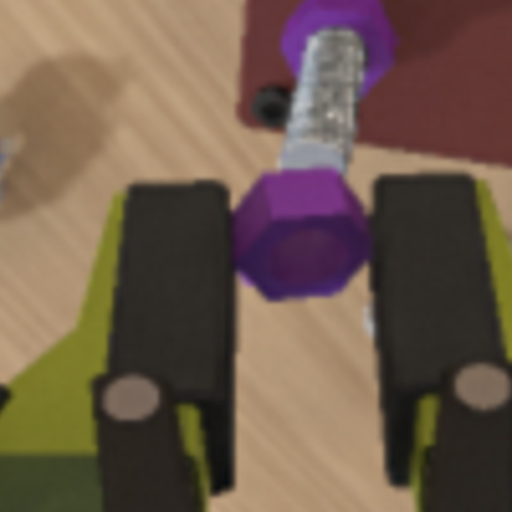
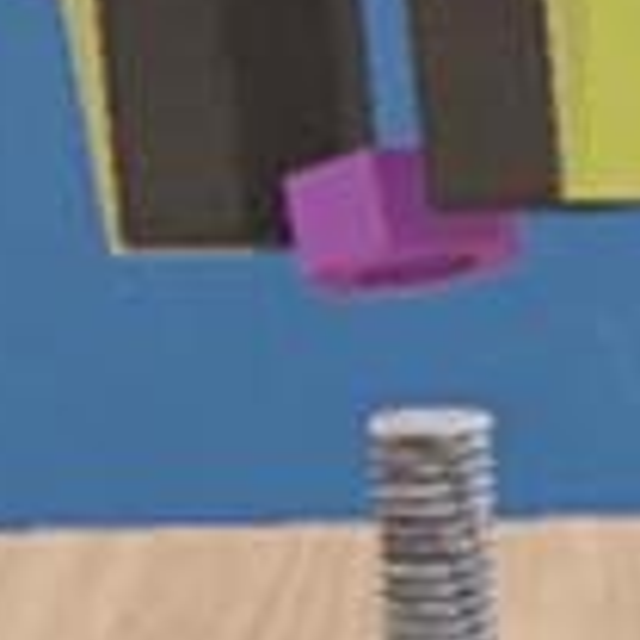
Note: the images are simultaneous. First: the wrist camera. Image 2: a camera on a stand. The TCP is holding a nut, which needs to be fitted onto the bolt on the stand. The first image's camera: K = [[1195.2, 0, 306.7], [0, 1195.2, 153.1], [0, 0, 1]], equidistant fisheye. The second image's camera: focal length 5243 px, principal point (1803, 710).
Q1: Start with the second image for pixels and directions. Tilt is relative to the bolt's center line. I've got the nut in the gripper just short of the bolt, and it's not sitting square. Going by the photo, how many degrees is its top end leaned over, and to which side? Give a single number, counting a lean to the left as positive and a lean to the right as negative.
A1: 8°
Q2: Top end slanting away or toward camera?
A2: away
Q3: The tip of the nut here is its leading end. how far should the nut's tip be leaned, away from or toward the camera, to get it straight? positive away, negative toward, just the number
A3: +18°
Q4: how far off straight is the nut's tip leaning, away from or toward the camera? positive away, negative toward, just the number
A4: -18°
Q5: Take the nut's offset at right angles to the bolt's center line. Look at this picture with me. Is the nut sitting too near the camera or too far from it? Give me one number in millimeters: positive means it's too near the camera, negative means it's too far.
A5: +1.8 mm
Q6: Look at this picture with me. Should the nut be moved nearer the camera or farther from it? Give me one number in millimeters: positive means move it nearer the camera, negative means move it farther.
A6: -1.8 mm
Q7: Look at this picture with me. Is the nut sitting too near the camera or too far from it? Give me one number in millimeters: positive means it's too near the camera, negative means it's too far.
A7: +1.8 mm
